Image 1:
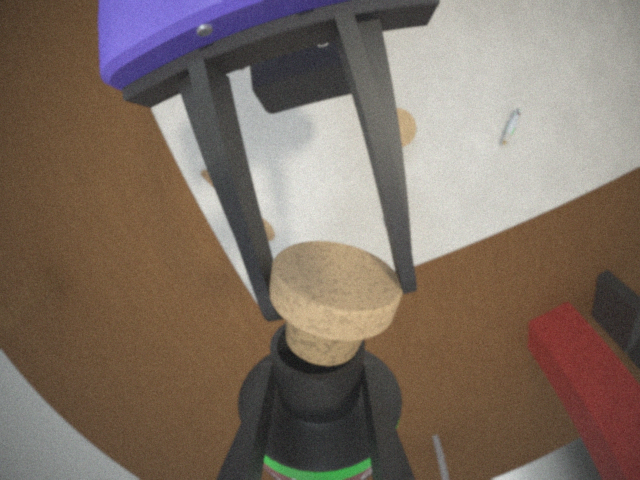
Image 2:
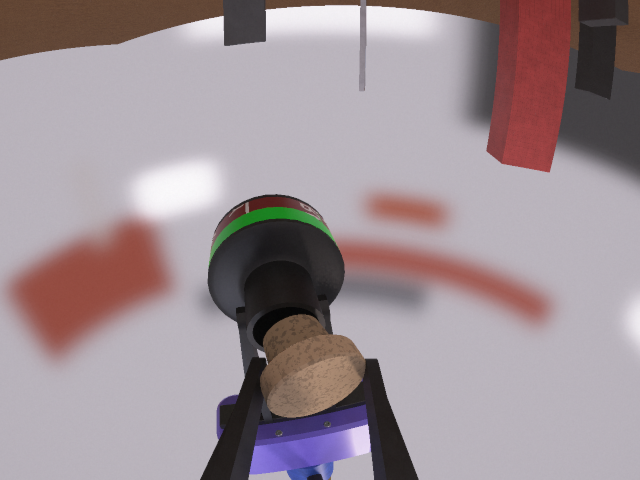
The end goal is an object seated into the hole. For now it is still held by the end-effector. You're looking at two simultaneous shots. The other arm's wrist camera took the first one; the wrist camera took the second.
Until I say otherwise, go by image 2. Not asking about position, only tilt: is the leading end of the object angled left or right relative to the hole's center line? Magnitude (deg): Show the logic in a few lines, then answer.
Leading end at [292, 336]
30 mm back along its center line: [318, 387]
If it were straight, that would be at [304, 390]
The difference has a component of 14.7 px right
At about 2.44 px/mm, that's 14.7 / 2.44 = 6.0 mm
Its rear end leans asin(6.0 / 30) = 12° that way, so its leading end points left
Answer: left, 12 deg
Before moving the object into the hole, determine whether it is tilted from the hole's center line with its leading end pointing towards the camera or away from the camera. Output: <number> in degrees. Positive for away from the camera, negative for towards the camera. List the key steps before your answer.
Leading end at [292, 336]
30 mm back along its center line: [318, 387]
If it were straight, that would be at [304, 390]
The difference has a component of 0.4 px away from the camera
At about 1.14 px/mm, that's 0.4 / 1.14 = 0.4 mm
Its rear end leans asin(0.4 / 30) = 1° that way, so its leading end points towards the camera
Answer: -1
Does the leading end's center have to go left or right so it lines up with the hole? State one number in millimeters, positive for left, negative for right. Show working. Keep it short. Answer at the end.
Leading end at [292, 336], hole at [286, 331]
Gap along the axis ≈ 3.7 mm
Pushed straight in, it lands at [291, 331]
Its miss has a component of 4.4 px right
Scale that way ≈ 2.08 px/mm
Offset = 4.4 / 2.08 = 2.1 mm
Answer: 2.1
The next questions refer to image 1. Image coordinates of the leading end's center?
[322, 337]
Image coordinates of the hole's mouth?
[317, 343]
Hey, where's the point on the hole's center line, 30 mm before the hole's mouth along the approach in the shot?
[314, 281]
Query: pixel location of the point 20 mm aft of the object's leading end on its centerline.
[332, 297]
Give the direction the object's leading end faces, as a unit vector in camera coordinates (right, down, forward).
[-0.18, 0.89, 0.43]
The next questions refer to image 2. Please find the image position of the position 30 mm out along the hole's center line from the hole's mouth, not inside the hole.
[297, 383]
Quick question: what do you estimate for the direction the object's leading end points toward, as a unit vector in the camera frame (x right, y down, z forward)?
[-0.41, -0.49, 0.77]
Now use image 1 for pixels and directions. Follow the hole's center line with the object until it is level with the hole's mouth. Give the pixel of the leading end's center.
[322, 344]
